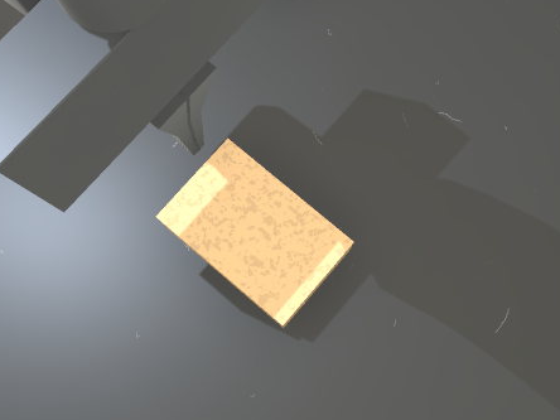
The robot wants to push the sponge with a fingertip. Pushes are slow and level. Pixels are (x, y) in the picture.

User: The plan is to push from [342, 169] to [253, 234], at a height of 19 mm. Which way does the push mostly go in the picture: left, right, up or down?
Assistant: left

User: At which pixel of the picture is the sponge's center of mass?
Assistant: [256, 234]

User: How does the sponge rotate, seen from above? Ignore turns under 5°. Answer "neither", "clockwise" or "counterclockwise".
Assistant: neither
